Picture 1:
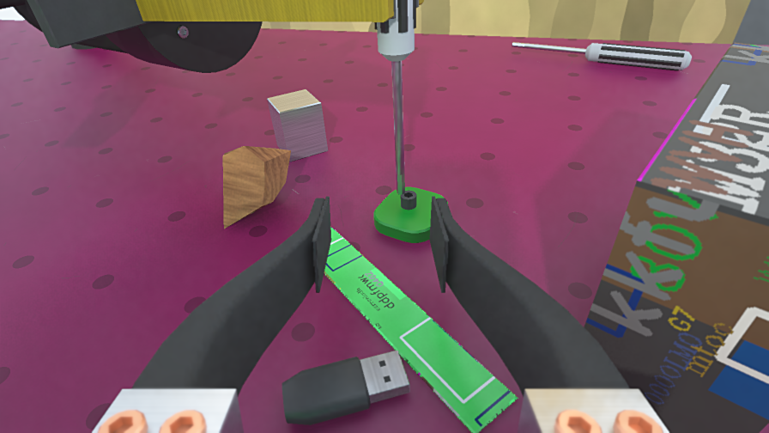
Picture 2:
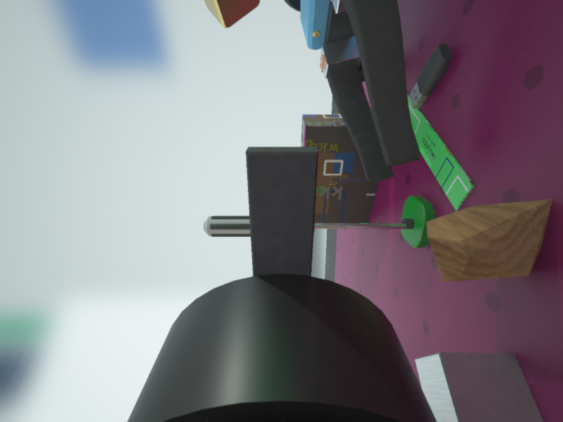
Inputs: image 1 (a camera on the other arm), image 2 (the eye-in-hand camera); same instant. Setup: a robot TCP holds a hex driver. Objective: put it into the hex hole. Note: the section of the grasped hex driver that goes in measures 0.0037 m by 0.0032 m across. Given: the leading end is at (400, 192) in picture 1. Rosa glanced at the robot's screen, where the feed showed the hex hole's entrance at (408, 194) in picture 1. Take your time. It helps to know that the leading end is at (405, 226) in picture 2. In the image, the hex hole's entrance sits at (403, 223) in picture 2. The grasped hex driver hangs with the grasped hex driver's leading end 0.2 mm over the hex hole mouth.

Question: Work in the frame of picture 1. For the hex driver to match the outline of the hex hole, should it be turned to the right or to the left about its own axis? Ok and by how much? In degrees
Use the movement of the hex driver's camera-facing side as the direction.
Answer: Can't tell exactly from this view: somewhere between 27° left and 13° right. A closer look or another angle would help.
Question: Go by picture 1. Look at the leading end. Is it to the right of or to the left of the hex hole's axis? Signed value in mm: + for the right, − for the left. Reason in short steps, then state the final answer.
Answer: Leading end at (400, 192), hex hole at (408, 194)
Gap along the axis ≈ 0.2 mm
Pushed straight in, it lands at (400, 193)
Its miss has a component of 7.5 px to the left
Scale that way ≈ 2.35 px/mm
Offset = 7.5 / 2.35 = 3.2 mm
Answer: -3.2
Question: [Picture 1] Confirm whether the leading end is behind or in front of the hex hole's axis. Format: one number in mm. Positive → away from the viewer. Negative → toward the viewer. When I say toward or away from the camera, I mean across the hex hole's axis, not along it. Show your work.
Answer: Picture 1: leading end at (400, 192), hex hole at (408, 194)
Picture 2: leading end at (405, 226), hex hole at (403, 223)
Let g be the gap along the axis, d the offset away from picture 1's camera, and s the offset to the right in picture 1
s ≈ -3.2 mm
In picture 1 it looks 1.0 mm out along the axis: 0.82 g + 0.57 d + 0.01 s = 1.0
In picture 2 it looks 1.4 mm across the axis (down is positive): 1.0 d + 0.04 s = 1.4
Solving: g = 0.2 mm, d = 1.5 mm
Answer: 1.5
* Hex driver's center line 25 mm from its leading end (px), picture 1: (399, 139)
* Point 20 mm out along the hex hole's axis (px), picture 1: (407, 153)
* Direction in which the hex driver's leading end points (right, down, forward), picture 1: [0.06, 0.79, 0.61]
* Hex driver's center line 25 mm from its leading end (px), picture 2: (365, 226)
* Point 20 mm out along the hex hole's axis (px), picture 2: (371, 223)
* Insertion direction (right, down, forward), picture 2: [1.00, 0.01, 0.00]
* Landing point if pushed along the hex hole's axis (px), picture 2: (405, 226)
